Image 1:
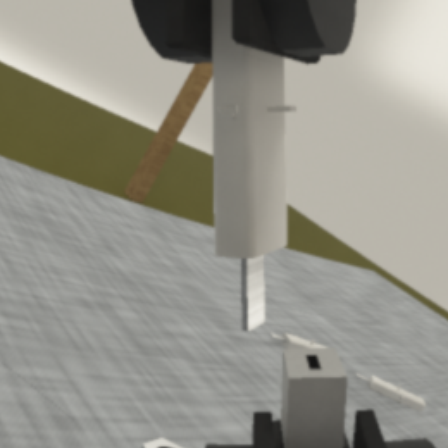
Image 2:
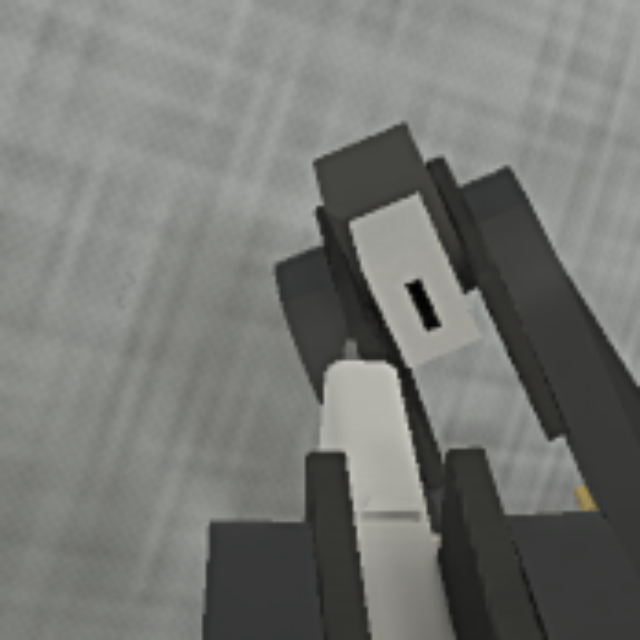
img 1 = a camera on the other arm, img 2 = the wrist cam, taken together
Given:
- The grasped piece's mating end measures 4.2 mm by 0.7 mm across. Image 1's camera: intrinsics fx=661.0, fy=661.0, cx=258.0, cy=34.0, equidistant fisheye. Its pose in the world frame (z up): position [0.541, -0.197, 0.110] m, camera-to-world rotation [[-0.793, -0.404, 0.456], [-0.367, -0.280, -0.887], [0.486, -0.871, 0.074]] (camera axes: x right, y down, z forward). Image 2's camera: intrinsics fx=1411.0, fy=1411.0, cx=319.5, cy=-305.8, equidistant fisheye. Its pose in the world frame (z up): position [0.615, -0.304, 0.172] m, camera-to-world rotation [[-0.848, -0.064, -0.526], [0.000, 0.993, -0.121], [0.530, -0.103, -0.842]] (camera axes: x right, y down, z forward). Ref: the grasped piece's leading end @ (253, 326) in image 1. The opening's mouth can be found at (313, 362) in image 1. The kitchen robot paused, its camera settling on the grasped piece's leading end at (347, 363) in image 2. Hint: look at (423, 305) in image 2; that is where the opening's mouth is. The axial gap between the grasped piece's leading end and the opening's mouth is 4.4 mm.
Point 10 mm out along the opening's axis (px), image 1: (316, 278)
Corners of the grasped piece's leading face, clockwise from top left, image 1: (242, 330), (258, 321), (264, 321), (248, 331)
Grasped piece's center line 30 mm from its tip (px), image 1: (249, 59)
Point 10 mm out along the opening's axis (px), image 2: (445, 365)
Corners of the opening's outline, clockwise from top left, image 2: (404, 284), (420, 277), (442, 326), (426, 332)
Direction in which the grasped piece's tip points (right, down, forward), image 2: [-0.05, -0.03, 1.00]
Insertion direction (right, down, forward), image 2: [-0.09, -0.03, 1.00]
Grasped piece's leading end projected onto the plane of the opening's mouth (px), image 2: (341, 337)
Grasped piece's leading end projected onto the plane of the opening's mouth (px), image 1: (252, 361)
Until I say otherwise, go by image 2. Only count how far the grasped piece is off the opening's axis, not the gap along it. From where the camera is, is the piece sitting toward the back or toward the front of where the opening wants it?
back
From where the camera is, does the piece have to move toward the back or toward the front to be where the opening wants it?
front
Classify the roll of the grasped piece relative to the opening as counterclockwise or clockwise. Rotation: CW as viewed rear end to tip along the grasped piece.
Clockwise
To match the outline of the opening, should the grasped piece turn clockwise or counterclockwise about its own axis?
Counterclockwise
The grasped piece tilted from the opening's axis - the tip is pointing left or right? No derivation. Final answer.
Right
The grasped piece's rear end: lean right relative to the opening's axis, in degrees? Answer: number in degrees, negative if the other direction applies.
-2
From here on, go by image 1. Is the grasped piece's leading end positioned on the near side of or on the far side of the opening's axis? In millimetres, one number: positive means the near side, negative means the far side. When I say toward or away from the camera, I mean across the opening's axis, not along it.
0.4
